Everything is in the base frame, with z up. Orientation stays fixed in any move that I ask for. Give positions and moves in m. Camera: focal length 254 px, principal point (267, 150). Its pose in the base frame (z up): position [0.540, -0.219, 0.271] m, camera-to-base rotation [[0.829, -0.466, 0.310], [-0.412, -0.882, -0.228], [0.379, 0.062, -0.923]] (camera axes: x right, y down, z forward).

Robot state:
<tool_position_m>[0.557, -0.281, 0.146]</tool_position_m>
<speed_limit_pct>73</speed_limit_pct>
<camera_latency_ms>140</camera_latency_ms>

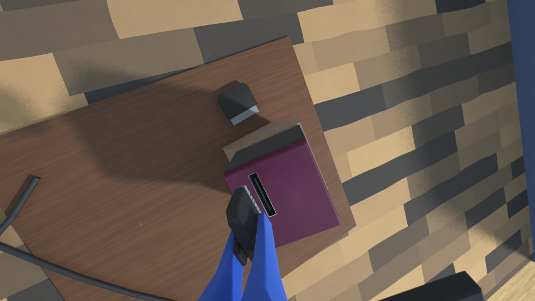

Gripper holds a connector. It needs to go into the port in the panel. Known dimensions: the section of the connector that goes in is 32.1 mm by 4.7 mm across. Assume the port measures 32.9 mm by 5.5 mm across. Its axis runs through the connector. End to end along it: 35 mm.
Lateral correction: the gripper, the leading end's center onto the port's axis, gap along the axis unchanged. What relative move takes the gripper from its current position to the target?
[0.002, -0.002, 0.001]
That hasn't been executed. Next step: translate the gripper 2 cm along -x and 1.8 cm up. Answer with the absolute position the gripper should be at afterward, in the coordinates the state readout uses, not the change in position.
[0.537, -0.281, 0.164]
